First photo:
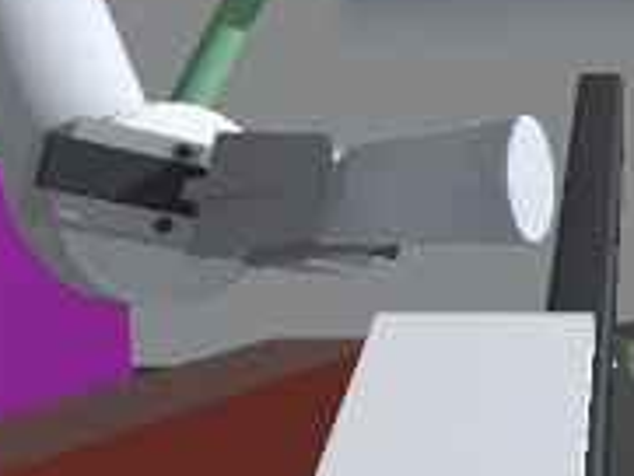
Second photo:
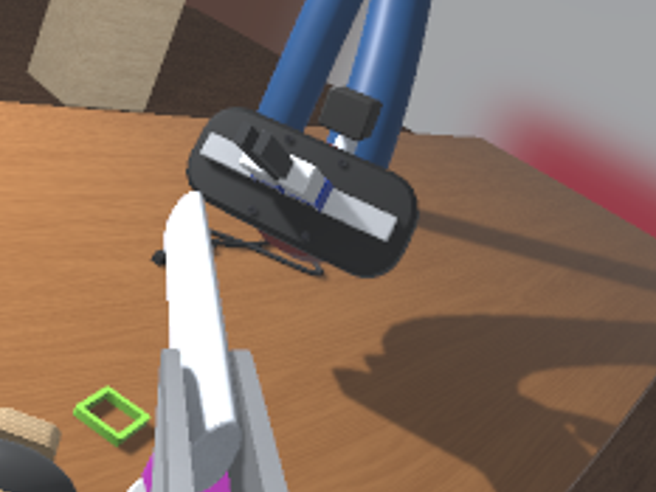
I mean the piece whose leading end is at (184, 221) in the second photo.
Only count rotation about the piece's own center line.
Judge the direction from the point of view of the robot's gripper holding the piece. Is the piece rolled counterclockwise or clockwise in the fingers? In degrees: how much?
Clockwise, 17°
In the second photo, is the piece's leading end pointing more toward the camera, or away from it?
Away
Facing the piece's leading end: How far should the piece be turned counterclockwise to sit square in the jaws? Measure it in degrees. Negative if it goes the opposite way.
-17
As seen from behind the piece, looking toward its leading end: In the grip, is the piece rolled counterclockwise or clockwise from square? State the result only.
Clockwise
